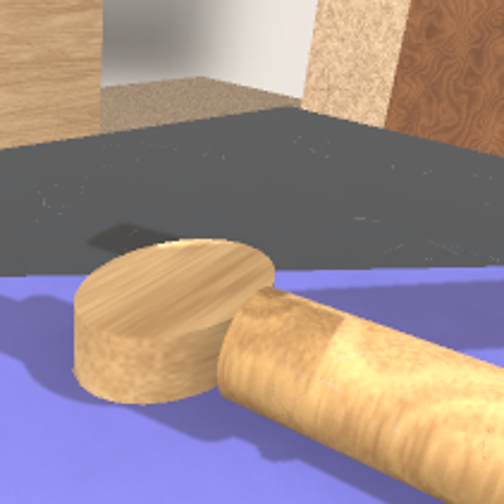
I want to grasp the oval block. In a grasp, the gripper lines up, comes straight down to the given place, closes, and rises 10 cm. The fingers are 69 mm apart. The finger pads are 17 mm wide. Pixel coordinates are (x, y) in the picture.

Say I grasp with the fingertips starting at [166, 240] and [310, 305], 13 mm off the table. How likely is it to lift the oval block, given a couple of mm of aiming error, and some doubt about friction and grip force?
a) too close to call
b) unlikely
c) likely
a
